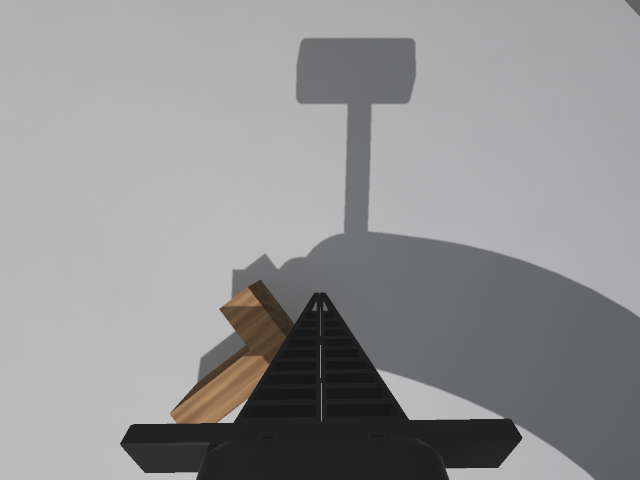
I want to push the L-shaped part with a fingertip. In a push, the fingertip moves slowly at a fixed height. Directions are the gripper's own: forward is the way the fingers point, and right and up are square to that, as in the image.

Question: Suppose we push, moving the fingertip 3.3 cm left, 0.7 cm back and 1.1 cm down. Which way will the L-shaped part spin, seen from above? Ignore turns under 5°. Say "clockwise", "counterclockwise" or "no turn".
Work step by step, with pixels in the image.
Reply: The push goes from (319, 295) to (264, 317).
In the image, it goes mostly left.
The center of mass is at (247, 354). Projected to the push's height, it's at (250, 350).
The push's line passes above the center of mass.
Pushing left, above the center of mass, turns it counterclockwise.
Answer: counterclockwise

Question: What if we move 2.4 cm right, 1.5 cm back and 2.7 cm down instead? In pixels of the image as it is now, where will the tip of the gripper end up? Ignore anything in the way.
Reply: (360, 346)

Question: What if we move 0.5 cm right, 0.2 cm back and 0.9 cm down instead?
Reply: (327, 308)

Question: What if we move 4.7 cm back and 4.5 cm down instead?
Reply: (321, 420)

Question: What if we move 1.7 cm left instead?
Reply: (291, 295)
